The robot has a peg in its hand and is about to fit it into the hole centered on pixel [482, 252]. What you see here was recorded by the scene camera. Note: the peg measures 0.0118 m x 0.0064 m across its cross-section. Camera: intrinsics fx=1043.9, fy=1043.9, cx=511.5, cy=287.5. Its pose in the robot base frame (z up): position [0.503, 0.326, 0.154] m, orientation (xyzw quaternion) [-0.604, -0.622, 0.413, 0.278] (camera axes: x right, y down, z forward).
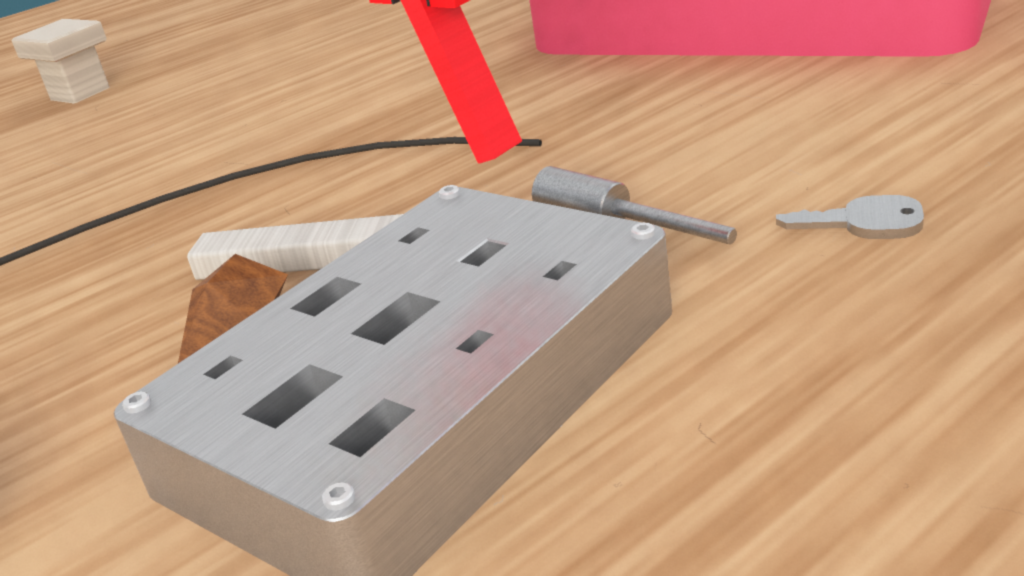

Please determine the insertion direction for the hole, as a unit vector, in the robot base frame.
[0.00, 0.00, -1.00]

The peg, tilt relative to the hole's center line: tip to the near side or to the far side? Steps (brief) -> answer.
If it were straight, the peg would be seen about 67° from end-on
It's seen about 82° from end-on
Its tail end leans 82 - 67 = 15° to the far side, so its tip points to the near side
Final answer: Near side

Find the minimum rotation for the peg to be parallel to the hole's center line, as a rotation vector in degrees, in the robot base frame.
[-18, 11, 0]

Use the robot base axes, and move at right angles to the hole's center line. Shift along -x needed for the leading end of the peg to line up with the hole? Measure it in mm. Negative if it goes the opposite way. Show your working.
Move right ≈ -9.2 mm, along [-0.21, 0.98, 0.00]
Move to the far side ≈ -10.2 mm, along [-0.98, -0.21, 0.00]
x: -9.2 × -0.21 + -10.2 × -0.98 = 11.9 mm
Final answer: -11.9

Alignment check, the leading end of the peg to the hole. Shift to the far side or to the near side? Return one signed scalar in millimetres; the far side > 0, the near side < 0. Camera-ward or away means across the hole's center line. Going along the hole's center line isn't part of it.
-10.2

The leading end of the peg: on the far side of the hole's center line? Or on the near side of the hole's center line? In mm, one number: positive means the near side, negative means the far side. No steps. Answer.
-10.2

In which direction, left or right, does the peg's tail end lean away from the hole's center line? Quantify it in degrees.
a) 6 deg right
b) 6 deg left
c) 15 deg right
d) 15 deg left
d

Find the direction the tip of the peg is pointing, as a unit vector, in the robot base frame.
[0.19, 0.30, -0.93]

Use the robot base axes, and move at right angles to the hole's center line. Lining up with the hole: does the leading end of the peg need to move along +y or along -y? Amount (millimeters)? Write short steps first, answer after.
Move right ≈ -9.2 mm, along [-0.21, 0.98, 0.00]
Move to the far side ≈ -10.2 mm, along [-0.98, -0.21, 0.00]
y: -9.2 × 0.98 + -10.2 × -0.21 = -6.9 mm
Final answer: 6.9 mm -y
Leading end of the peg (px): [500, 152]
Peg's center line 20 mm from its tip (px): [467, 82]
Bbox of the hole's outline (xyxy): [458, 239, 506, 265]
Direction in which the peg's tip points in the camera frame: [0.42, 0.87, 0.25]
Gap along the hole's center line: 22.4 mm
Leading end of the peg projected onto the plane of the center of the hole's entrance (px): [513, 228]
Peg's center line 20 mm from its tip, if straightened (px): [487, 79]
